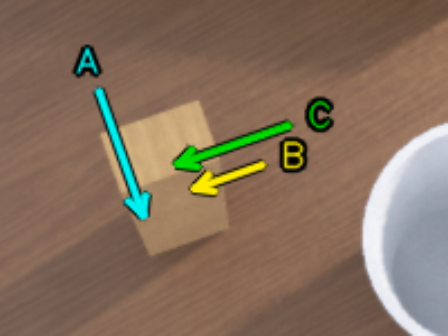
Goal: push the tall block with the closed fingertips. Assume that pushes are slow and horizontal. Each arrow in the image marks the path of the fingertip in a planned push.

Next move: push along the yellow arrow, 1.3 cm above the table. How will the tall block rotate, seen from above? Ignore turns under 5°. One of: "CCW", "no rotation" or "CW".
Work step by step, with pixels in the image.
The push goes from (262, 165) to (194, 188).
In the image, it goes mostly left.
The center of mass is at (171, 186). Projected to the push's height, it's at (179, 211).
The push's line passes above the center of mass.
Pushing left, above the center of mass, turns it counterclockwise.
Answer: CCW
